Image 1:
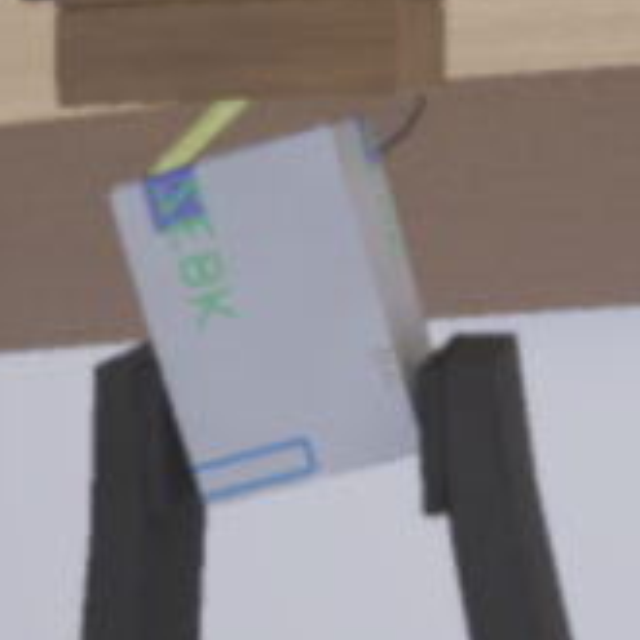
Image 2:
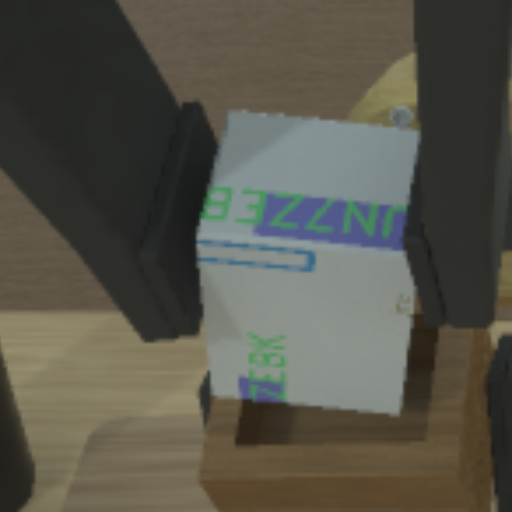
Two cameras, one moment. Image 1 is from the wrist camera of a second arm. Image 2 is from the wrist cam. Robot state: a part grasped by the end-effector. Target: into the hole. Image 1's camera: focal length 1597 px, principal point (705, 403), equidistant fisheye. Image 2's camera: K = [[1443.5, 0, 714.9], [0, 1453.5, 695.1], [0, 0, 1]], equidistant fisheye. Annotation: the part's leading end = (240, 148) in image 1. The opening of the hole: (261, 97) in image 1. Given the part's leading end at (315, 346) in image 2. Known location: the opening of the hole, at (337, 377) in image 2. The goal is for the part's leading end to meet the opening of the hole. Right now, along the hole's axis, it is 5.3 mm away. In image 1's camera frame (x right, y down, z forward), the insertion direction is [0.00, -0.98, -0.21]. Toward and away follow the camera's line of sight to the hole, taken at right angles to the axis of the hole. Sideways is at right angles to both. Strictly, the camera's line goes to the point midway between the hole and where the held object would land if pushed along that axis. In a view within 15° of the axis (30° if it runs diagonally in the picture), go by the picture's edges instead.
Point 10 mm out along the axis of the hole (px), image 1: (264, 191)
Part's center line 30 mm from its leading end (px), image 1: (319, 416)
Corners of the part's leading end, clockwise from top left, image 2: (239, 284), (410, 302), (395, 412), (217, 394)
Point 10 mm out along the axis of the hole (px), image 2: (320, 336)
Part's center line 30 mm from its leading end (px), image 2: (319, 206)
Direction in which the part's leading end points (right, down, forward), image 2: [-0.25, 0.32, 0.91]
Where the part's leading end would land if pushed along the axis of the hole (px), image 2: (325, 368)
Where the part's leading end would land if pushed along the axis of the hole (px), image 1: (239, 98)
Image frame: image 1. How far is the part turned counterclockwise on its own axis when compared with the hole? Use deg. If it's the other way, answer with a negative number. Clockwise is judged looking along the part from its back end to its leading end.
+0.1
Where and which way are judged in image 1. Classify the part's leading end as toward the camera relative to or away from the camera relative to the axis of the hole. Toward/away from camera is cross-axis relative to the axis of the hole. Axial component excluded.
Toward
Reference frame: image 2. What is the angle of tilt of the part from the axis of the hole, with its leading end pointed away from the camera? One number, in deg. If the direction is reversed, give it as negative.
+7.2
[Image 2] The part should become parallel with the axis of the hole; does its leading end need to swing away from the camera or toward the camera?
Toward
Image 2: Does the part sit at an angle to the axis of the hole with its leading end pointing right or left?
Left
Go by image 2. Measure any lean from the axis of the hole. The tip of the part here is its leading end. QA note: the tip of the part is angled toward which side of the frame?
Left
